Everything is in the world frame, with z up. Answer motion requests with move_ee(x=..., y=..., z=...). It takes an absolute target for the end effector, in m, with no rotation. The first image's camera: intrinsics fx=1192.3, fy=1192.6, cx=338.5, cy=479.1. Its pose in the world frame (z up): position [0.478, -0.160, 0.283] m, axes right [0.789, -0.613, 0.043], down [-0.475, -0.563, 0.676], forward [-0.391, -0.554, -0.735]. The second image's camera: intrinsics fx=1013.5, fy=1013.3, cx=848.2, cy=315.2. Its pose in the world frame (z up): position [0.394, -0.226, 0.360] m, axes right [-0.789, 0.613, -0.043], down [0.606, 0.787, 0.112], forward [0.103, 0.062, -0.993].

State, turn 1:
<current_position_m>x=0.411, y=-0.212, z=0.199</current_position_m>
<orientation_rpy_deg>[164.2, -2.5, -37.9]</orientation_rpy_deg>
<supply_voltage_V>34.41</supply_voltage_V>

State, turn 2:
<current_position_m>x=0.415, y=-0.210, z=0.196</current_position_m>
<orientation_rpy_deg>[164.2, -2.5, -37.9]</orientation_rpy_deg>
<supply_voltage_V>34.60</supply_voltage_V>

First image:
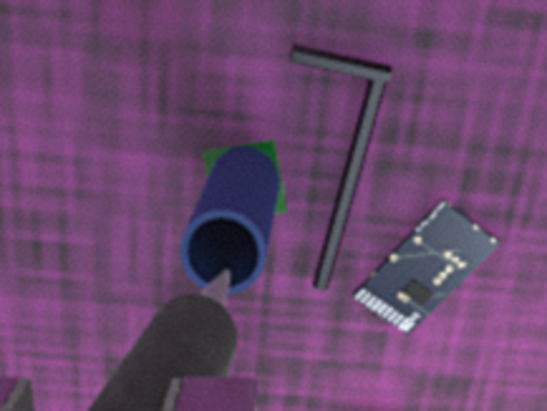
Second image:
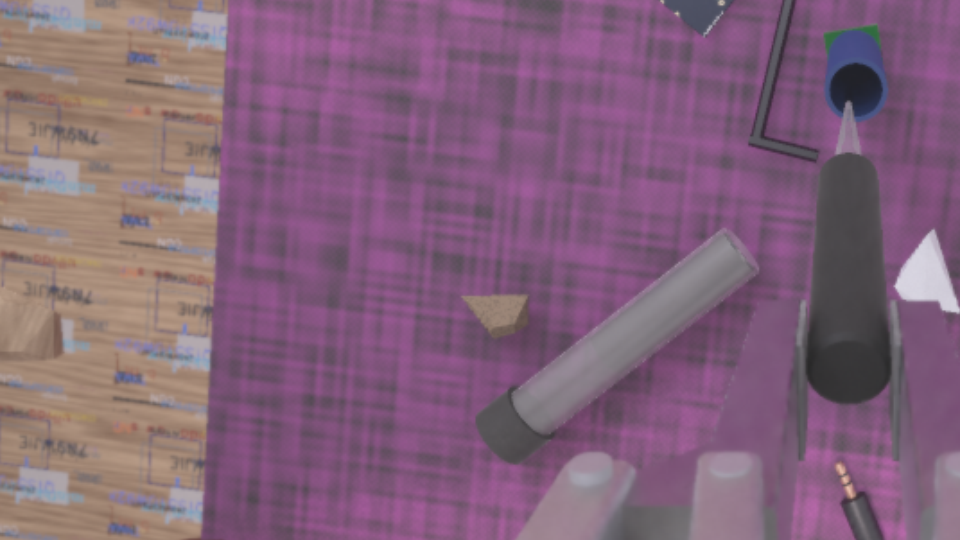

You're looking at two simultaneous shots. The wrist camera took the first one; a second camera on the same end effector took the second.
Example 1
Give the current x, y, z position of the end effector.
x=0.415, y=-0.210, z=0.196
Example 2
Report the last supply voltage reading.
34.60 V
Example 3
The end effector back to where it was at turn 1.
move_ee(x=0.411, y=-0.212, z=0.199)
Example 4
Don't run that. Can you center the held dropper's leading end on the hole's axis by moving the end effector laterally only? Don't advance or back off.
move_ee(x=0.413, y=-0.209, z=0.196)
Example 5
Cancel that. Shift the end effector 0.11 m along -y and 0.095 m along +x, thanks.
move_ee(x=0.510, y=-0.320, z=0.196)
